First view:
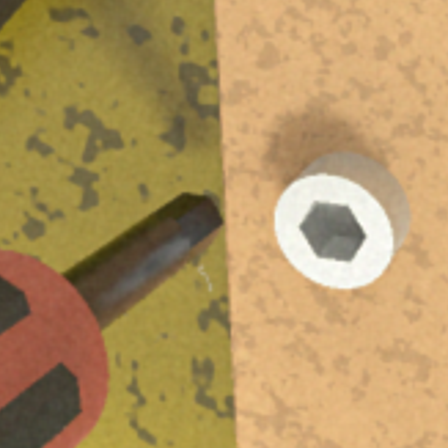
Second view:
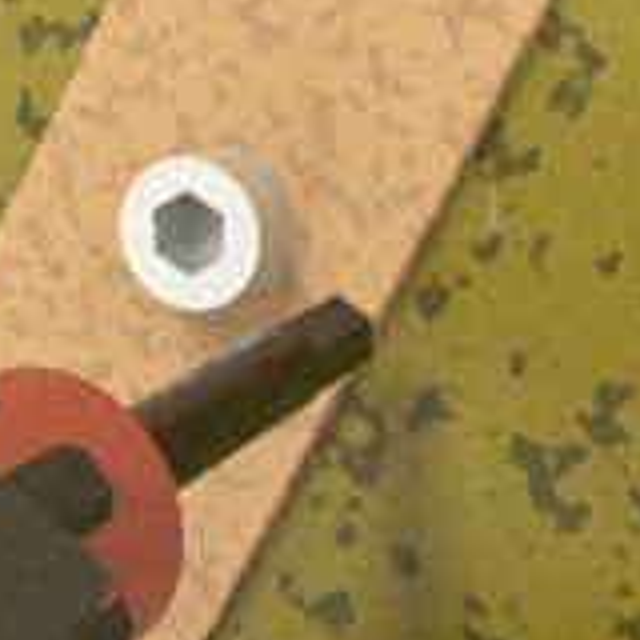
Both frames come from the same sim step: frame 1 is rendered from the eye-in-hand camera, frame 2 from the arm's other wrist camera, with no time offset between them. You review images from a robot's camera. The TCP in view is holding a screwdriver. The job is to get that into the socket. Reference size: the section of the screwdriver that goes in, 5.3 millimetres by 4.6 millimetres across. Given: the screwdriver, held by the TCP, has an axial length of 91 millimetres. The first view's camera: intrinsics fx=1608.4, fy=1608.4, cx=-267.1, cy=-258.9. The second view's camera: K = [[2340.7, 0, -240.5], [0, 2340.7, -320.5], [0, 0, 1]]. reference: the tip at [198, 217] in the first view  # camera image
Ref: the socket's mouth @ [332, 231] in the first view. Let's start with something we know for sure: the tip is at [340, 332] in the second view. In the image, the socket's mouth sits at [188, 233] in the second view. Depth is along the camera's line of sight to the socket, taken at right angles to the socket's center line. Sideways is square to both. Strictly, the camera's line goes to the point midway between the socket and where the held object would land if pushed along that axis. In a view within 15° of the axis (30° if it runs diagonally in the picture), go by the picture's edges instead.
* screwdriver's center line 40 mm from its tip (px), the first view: [20, 346]
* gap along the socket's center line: 0.000 m
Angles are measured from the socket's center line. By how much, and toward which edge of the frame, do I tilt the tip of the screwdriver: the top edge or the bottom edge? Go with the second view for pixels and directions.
3° toward the bottom edge
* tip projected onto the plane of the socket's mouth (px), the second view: [342, 331]
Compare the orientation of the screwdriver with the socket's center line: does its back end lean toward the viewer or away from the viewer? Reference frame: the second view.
away
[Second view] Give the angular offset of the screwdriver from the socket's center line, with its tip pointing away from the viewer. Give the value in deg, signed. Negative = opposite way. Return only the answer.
-3
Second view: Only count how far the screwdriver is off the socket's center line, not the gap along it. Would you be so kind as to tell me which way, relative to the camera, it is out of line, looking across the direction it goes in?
Toward the camera
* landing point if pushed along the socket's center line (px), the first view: [199, 216]
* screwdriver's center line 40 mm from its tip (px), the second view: [64, 503]
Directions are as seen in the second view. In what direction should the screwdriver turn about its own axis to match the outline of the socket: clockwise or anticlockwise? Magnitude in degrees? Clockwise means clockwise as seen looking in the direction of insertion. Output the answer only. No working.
anticlockwise, 2°
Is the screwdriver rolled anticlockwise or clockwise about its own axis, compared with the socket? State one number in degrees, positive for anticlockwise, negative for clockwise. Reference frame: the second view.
-2
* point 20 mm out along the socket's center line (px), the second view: [62, 274]
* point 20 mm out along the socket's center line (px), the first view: [269, 310]
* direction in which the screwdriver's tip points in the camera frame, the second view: [0.57, 0.00, 0.82]
